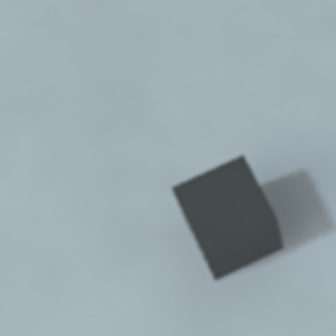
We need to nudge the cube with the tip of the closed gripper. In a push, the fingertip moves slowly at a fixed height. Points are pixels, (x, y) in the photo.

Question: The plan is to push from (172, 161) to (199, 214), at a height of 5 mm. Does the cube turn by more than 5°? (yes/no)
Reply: yes
